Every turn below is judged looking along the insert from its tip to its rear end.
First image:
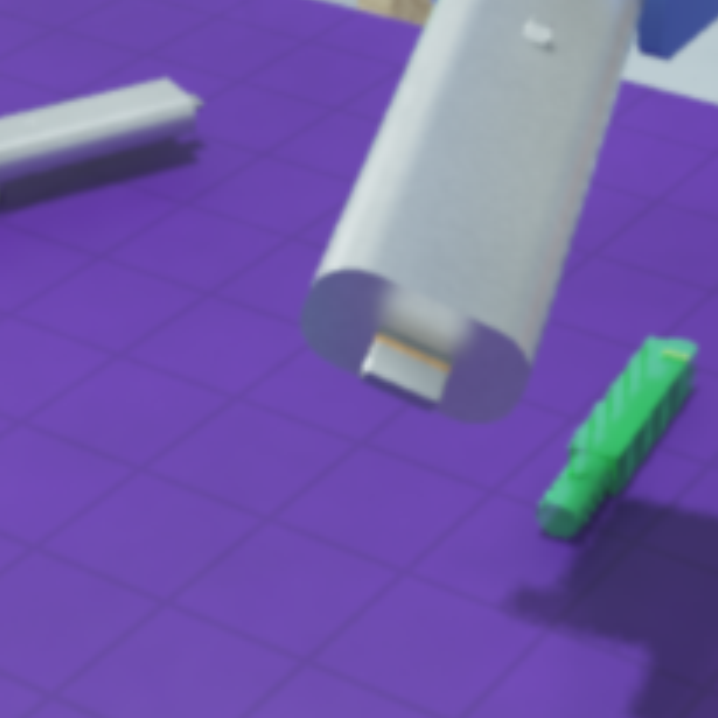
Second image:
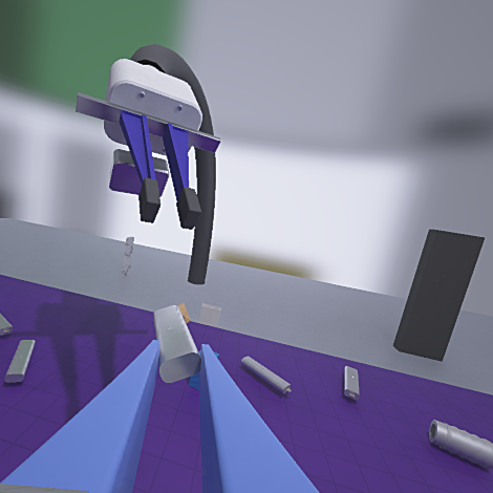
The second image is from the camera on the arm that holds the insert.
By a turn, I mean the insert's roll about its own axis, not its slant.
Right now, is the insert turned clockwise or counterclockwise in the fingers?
clockwise
